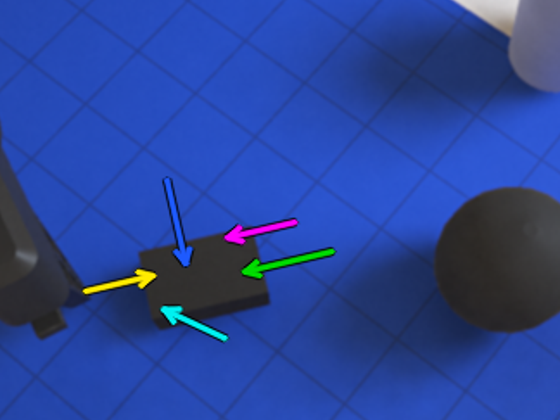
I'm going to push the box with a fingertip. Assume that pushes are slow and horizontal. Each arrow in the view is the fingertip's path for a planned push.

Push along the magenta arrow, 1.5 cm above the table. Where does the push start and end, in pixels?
From (295, 222) to (227, 237)

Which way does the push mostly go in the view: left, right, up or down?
left

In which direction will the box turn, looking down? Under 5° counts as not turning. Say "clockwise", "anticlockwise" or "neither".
anticlockwise
